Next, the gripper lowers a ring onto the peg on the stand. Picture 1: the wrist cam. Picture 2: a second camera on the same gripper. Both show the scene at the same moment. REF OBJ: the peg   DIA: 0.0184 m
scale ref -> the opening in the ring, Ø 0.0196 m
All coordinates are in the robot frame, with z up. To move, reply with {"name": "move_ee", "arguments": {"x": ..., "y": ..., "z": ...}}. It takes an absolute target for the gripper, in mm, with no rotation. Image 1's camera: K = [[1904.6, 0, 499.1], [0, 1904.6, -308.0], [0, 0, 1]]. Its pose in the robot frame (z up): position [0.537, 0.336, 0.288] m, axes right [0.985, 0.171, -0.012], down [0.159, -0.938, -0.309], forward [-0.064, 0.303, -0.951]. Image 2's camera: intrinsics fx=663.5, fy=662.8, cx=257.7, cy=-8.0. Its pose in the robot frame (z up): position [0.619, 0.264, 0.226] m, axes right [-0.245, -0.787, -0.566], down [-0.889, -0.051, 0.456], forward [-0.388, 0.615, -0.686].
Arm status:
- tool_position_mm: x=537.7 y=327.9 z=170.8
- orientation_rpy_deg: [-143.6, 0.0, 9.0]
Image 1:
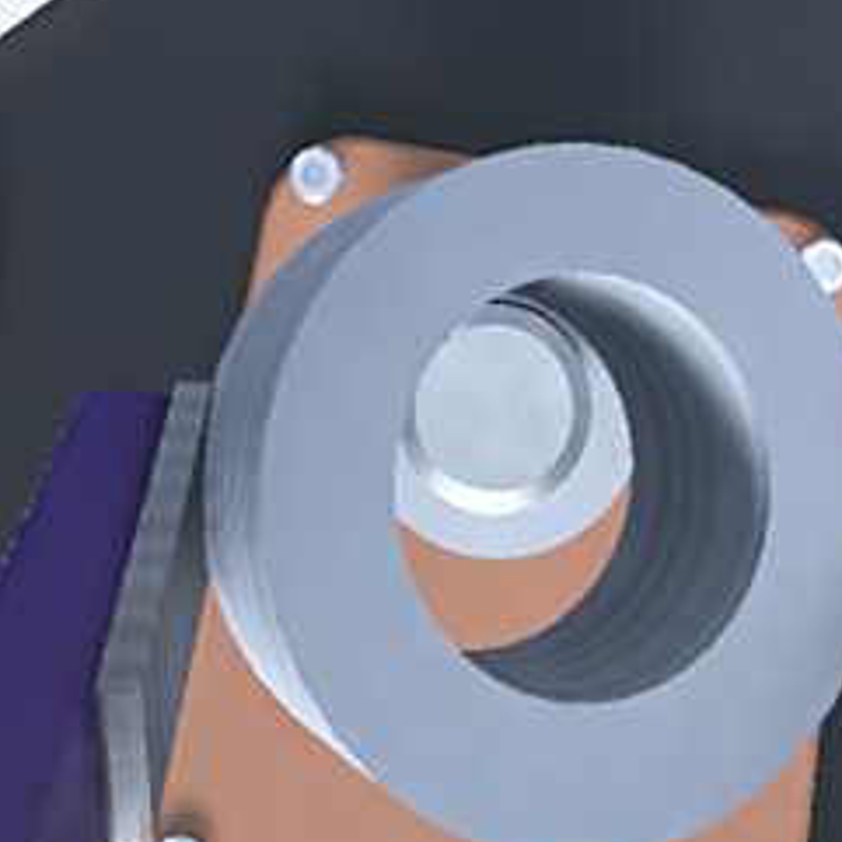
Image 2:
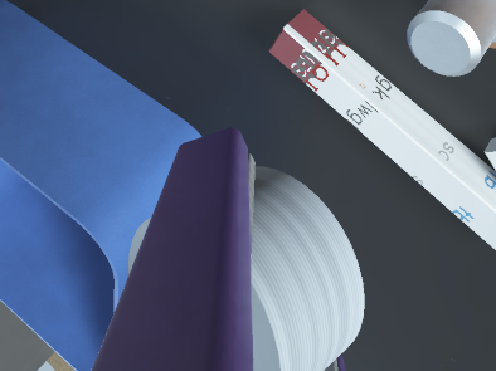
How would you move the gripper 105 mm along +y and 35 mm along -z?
{"name": "move_ee", "arguments": {"x": 537.7, "y": 432.9, "z": 135.8}}
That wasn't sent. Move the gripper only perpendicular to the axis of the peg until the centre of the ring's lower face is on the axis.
{"name": "move_ee", "arguments": {"x": 537.8, "y": 327.9, "z": 170.8}}
